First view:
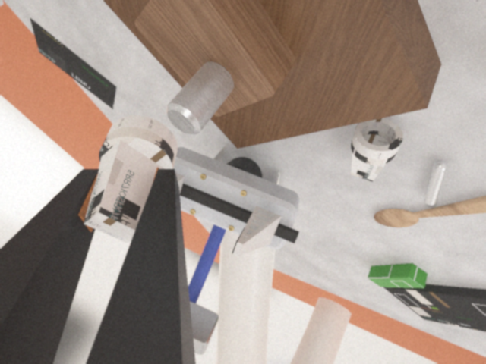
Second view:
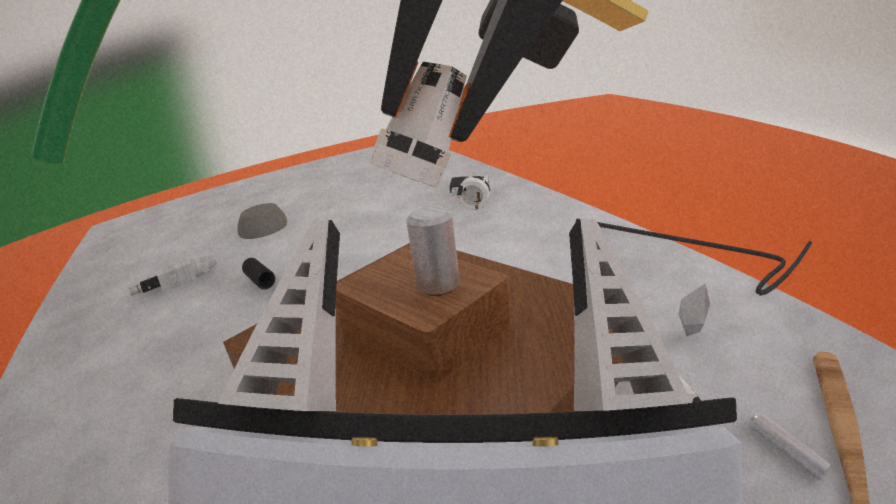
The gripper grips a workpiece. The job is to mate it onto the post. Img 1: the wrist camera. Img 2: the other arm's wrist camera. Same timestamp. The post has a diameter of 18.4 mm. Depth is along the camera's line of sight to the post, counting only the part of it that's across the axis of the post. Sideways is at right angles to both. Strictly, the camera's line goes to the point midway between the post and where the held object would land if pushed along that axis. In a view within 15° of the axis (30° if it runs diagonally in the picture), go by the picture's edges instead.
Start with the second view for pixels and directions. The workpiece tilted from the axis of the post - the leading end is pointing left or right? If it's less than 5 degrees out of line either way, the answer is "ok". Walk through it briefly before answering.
Leading end at (403, 174)
30 mm back along its center line: (431, 101)
If it were straight, that would be at (392, 97)
The difference has a component of 38.5 px right
At about 2.69 px/mm, that's 38.5 / 2.69 = 14.3 mm
Its back end leans asin(14.3 / 30) = 28° that way, so its leading end points left
So: Left
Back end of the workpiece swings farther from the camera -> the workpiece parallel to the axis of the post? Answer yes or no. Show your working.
If it were straight, the workpiece would be seen about 74° from end-on
It's seen about 88° from end-on
Its back end leans 88 - 74 = 14° farther from the camera, so its leading end points closer to the camera
So: No
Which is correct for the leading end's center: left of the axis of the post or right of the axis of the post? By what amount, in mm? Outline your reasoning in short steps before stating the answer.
Leading end at (403, 174), post at (428, 212)
Gap along the axis ≈ 16.6 mm
Pushed straight on, it lands at (409, 215)
Its miss has a component of 19.5 px left
Scale that way ≈ 2.54 px/mm
Offset = 19.5 / 2.54 = 7.7 mm
So: Left, 7.7 mm
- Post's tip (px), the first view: (180, 122)
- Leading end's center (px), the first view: (144, 142)
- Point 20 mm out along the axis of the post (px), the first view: (153, 155)
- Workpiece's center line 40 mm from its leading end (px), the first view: (117, 218)
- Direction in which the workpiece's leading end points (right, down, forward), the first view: [0.00, -0.74, 0.68]
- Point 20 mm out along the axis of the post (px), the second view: (422, 163)
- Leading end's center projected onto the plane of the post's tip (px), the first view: (167, 116)
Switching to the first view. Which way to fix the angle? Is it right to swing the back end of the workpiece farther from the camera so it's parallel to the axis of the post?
Yes
